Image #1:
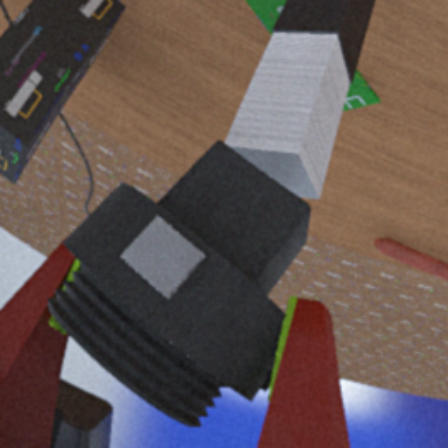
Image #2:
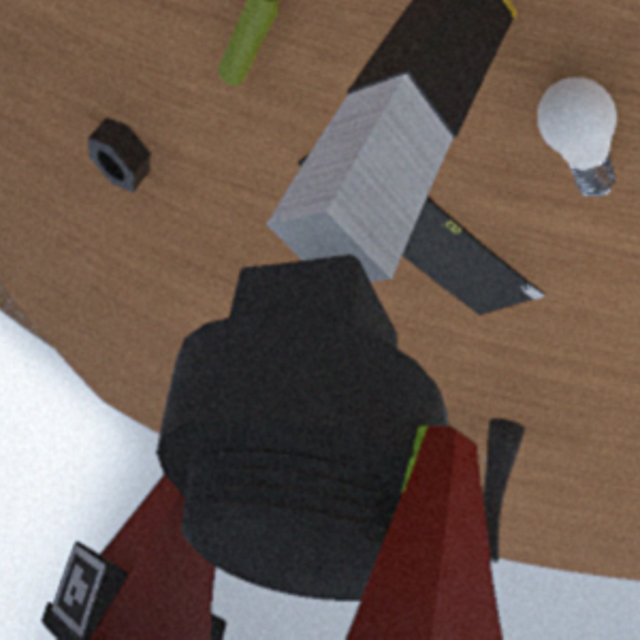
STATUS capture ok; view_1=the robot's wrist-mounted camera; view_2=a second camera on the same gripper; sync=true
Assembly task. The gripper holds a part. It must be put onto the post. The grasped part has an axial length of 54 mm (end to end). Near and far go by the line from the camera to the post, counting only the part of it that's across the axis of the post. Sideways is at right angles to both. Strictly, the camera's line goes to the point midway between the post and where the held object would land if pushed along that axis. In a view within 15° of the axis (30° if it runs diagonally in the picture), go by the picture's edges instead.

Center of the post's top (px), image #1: (272, 173)
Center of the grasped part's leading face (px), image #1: (263, 194)
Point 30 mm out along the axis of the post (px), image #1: (240, 280)
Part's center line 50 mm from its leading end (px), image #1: (129, 356)
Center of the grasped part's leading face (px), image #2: (320, 305)
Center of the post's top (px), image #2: (327, 252)
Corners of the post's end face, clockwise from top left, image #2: (266, 224), (326, 211), (391, 278), (329, 286)
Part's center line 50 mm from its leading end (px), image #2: (307, 543)
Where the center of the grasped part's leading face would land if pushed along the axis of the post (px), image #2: (337, 268)
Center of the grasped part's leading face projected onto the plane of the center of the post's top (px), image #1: (273, 162)

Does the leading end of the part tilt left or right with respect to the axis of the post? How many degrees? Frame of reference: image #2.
Left, 13 degrees

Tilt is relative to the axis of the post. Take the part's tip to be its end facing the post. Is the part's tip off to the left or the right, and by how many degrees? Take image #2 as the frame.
The left, 13°

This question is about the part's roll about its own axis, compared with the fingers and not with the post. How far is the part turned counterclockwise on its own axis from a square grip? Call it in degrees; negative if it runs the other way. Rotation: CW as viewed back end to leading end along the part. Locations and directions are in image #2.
-21

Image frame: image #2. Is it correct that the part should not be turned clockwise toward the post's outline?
Yes

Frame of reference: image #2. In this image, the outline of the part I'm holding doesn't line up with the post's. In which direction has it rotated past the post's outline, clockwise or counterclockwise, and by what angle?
Clockwise, 21°.

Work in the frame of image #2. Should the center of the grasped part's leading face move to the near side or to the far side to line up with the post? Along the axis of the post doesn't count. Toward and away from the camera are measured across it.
Near side

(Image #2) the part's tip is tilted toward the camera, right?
no

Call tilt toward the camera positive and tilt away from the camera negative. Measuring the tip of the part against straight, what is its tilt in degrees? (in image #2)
-17°

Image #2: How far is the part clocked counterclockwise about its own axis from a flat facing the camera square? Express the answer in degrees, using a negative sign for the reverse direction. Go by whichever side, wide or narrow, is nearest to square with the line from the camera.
28

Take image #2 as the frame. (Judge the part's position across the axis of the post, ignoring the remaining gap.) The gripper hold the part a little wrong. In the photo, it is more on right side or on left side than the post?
Right side

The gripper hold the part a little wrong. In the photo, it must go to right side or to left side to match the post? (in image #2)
Left side

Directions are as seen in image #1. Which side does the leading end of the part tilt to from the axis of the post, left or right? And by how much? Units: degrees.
Right, 20 degrees
